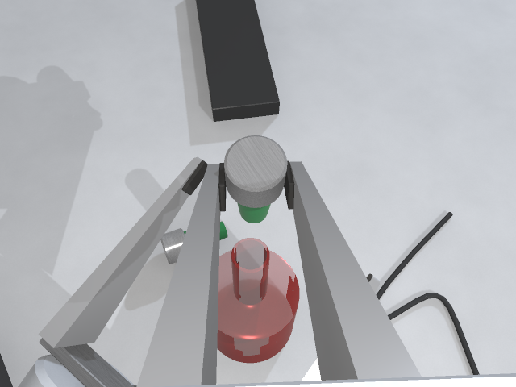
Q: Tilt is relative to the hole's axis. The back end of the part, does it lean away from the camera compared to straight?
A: No
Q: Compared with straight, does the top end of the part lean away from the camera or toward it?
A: toward
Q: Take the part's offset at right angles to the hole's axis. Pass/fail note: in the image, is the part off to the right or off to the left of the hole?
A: Off to the right
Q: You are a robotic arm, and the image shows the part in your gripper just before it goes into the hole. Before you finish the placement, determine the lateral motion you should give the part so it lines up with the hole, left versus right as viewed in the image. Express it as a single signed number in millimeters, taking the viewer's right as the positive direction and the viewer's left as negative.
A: -1 mm
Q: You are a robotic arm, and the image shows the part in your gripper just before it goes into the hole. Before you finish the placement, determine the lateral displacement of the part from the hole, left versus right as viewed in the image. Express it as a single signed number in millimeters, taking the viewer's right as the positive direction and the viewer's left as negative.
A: +1 mm
